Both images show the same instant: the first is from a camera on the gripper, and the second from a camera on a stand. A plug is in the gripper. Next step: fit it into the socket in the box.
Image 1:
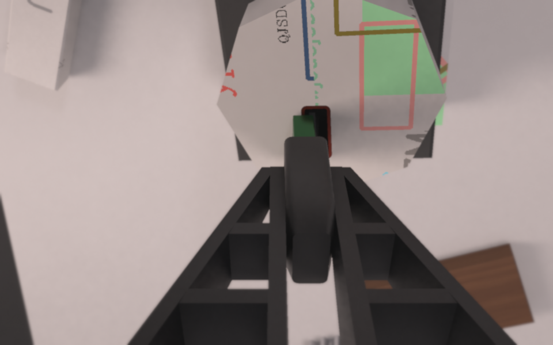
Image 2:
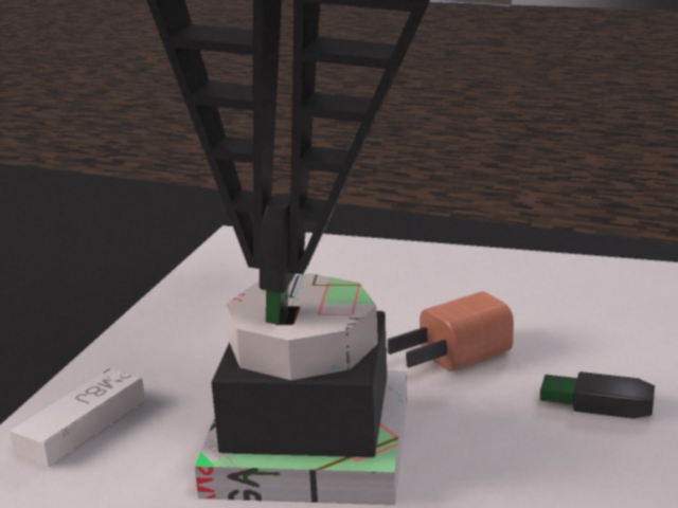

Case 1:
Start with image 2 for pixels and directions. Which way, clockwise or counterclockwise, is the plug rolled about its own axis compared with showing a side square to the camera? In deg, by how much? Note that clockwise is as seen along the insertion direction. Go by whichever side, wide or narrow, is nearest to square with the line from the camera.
Clockwise, 14 deg
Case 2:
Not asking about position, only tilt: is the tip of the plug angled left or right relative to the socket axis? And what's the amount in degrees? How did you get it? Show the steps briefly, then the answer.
Tip at x=276, y=315
30 mm back along its center line: x=279, y=228
If it were straight, that would be at x=270, y=227
The difference has a component of 9.6 px right
At about 3.29 px/mm, that's 9.6 / 3.29 = 2.9 mm
Its rear end leans asin(2.9 / 30) = 6° that way, so its tip points left
=> Left, 6 deg
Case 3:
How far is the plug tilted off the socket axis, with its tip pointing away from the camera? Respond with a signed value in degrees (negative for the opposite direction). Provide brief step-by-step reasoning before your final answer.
Tip at x=276, y=315
30 mm back along its center line: x=279, y=228
If it were straight, that would be at x=270, y=227
The difference has a component of 0.8 px closer to the camera
At about 1.2 px/mm, that's 0.8 / 1.2 = 0.7 mm
Its rear end leans asin(0.7 / 30) = 1° that way, so its tip points farther from the camera
=> 1
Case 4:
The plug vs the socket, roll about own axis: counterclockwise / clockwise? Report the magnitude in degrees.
Clockwise, 5 deg
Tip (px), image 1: x=302, y=138
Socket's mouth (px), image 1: x=316, y=133
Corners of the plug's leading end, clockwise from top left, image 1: x=292, y=114, x=313, y=114, x=311, y=160, x=291, y=160
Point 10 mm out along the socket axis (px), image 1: x=314, y=158
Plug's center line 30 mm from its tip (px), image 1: x=308, y=225
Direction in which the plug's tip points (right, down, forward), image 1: [0.00, -0.59, 0.81]
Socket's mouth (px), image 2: x=287, y=315
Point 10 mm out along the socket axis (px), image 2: x=285, y=286
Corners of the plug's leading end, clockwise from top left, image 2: x=274, y=306, x=288, y=308, x=278, y=325, x=264, y=323
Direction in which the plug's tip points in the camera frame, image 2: [-0.05, 0.91, 0.40]
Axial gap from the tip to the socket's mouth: 0.4 mm
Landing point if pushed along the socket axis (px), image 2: x=276, y=316
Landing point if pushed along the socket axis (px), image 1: x=302, y=137
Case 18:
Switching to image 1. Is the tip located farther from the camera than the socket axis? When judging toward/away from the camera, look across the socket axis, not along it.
Yes
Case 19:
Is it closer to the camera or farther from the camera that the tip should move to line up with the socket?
Closer
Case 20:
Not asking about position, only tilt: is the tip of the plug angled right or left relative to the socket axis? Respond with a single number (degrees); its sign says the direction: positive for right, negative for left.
-6
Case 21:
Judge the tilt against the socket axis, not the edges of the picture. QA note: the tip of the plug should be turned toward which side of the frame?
Right
